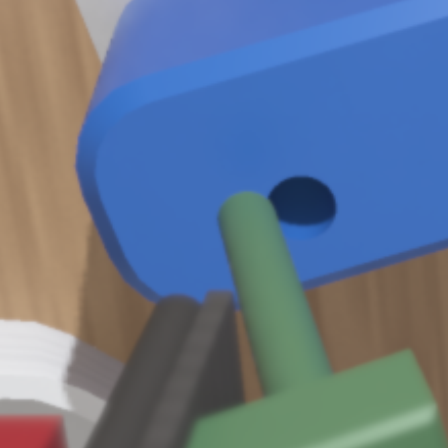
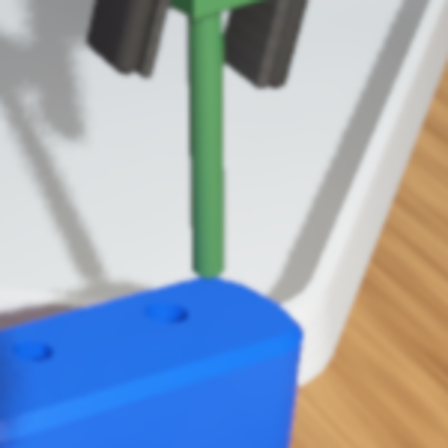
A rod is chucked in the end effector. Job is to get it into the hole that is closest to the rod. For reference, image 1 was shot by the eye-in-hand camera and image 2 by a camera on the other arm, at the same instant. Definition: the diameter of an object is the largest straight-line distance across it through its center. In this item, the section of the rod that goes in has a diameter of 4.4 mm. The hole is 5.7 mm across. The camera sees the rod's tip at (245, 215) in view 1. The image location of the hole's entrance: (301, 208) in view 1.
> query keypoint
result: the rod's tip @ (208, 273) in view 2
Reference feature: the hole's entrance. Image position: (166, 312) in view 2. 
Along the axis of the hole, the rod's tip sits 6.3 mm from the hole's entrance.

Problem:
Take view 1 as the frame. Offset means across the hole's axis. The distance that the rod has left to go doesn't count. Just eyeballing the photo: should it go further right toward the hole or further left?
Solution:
It should go further right.
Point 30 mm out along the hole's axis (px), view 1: (311, 391)
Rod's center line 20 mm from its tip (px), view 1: (281, 330)
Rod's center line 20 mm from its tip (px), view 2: (206, 131)
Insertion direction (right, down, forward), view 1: [-0.16, -0.44, 0.88]

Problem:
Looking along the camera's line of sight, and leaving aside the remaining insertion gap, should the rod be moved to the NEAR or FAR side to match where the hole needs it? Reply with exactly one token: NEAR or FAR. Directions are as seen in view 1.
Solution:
FAR

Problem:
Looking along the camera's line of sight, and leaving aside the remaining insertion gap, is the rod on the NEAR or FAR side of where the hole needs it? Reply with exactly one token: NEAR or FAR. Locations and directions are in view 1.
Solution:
NEAR
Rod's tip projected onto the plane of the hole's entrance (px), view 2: (203, 317)

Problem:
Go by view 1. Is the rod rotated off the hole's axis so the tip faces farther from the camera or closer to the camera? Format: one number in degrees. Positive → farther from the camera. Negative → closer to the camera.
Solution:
1

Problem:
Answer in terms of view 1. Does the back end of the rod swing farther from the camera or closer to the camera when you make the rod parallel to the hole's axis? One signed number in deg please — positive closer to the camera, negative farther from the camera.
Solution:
-1

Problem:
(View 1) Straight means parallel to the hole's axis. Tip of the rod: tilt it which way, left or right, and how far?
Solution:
7° to the right

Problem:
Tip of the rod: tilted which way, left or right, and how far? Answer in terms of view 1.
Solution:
7° to the left
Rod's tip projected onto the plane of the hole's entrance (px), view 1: (246, 184)
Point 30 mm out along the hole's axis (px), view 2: (188, 95)

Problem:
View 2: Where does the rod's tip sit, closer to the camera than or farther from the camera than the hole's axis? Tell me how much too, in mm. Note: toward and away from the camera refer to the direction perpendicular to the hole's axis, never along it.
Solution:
0.2 mm closer
